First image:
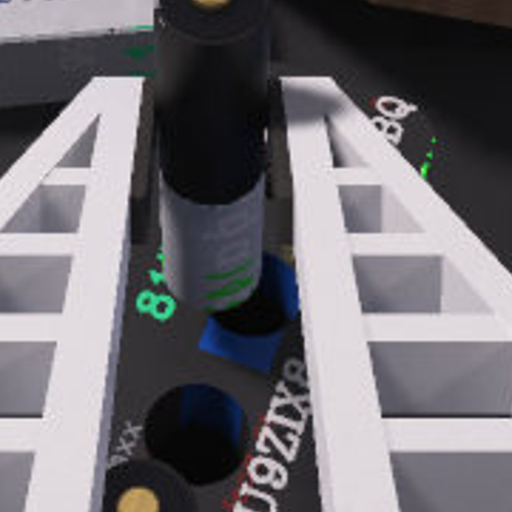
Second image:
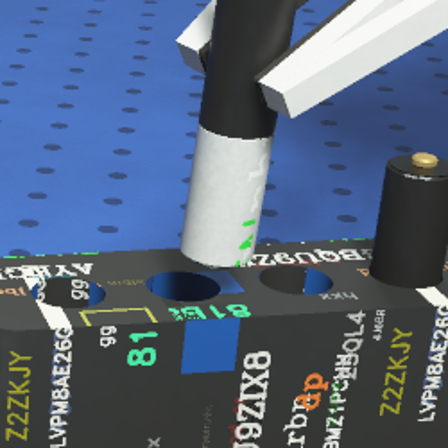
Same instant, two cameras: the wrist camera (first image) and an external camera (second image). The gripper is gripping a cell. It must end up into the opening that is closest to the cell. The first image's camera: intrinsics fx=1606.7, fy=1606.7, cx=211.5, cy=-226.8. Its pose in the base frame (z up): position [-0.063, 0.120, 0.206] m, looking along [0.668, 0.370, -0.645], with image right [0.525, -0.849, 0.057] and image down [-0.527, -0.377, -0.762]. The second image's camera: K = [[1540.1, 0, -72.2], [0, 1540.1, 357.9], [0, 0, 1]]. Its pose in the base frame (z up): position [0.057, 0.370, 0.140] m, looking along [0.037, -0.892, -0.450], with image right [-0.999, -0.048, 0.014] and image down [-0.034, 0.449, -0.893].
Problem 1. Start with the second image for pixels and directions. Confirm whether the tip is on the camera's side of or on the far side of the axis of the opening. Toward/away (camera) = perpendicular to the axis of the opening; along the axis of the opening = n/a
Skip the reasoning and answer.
camera's side
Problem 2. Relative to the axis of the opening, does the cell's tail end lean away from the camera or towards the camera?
towards
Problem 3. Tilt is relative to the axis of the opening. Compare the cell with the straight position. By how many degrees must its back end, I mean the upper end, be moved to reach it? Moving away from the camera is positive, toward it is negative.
+2°
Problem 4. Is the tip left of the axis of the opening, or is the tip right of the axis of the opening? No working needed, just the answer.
right
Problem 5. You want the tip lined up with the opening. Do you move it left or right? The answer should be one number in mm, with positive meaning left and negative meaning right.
4
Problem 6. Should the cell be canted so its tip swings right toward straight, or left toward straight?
Right
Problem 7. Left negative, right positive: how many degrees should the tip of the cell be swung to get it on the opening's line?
3°
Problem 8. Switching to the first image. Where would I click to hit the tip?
(212, 268)
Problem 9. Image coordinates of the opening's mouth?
(251, 292)
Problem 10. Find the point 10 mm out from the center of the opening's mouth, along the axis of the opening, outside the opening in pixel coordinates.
(258, 240)
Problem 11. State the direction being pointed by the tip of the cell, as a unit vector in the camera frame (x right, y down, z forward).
[0.00, 0.75, 0.66]
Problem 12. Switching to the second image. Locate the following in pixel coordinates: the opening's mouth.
(183, 286)
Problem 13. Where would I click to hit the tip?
(216, 253)
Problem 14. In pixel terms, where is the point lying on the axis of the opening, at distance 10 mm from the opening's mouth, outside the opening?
(189, 223)
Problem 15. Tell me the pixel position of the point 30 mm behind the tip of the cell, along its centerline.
(248, 51)
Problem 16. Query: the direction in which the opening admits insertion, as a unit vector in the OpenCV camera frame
[-0.01, 0.89, 0.45]
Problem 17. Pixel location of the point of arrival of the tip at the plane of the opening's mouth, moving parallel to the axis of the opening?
(211, 296)
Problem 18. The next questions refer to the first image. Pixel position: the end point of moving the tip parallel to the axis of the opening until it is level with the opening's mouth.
(208, 303)
